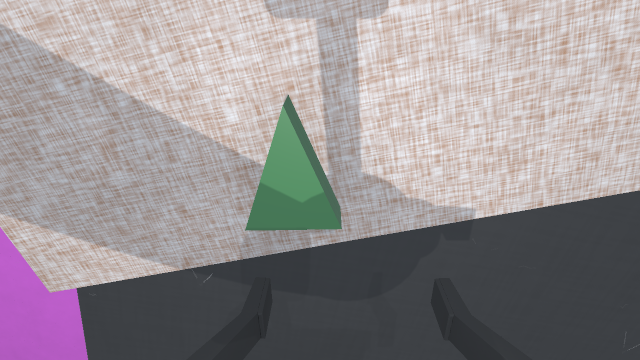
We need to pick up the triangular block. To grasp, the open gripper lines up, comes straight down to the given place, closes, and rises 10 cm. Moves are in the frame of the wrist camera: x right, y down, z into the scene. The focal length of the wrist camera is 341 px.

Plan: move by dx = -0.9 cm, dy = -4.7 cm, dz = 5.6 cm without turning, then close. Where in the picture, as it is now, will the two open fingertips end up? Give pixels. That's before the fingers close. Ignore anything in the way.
[269, 183] and [387, 183]

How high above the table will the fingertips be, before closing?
1.3 cm

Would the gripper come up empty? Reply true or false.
true

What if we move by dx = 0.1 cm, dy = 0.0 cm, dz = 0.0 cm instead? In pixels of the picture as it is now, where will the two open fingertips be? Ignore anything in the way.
[273, 288] and [434, 289]

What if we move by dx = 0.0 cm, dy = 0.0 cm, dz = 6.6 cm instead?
[286, 256] and [398, 257]

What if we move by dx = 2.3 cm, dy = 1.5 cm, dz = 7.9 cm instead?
[321, 275] and [428, 275]

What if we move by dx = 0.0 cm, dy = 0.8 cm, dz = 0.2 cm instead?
[272, 306] and [430, 307]

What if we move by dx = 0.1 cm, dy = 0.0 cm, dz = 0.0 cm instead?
[273, 289] and [434, 290]

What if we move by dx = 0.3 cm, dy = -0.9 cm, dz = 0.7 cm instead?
[279, 265] and [433, 266]

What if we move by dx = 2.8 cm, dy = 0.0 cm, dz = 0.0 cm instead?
[334, 289] and [496, 290]

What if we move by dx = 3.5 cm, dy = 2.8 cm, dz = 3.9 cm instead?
[342, 316] and [471, 317]
